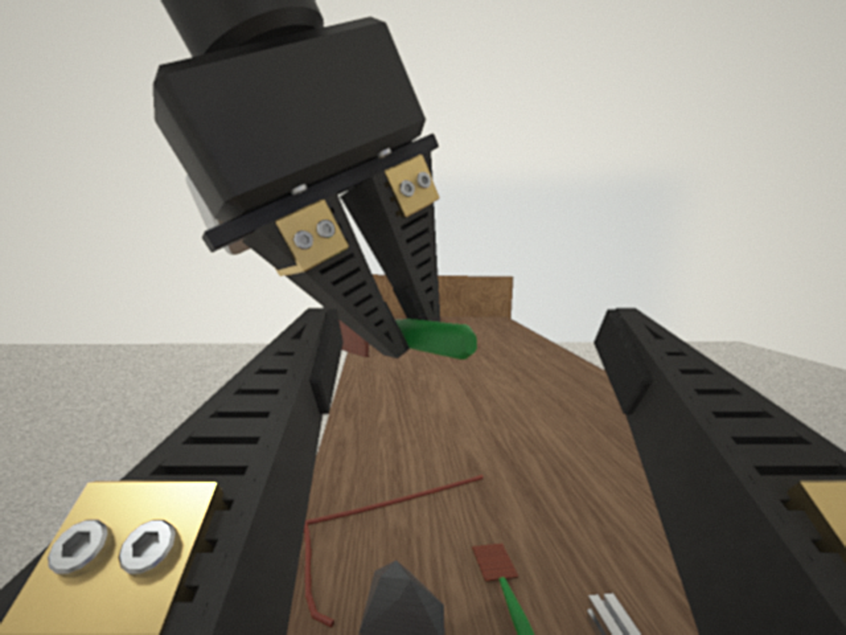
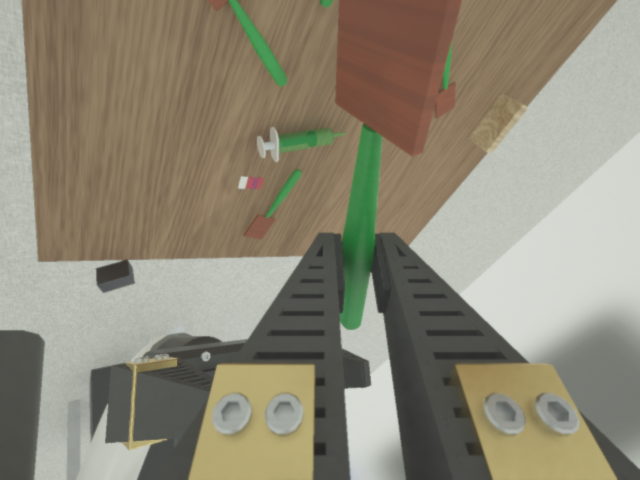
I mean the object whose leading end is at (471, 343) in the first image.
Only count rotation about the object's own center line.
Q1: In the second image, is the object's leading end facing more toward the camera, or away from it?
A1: Away

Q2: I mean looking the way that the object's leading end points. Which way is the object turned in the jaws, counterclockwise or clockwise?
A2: Counterclockwise

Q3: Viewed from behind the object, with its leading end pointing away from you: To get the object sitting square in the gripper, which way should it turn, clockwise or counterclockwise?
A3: Clockwise

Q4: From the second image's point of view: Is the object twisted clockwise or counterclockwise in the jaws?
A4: Counterclockwise
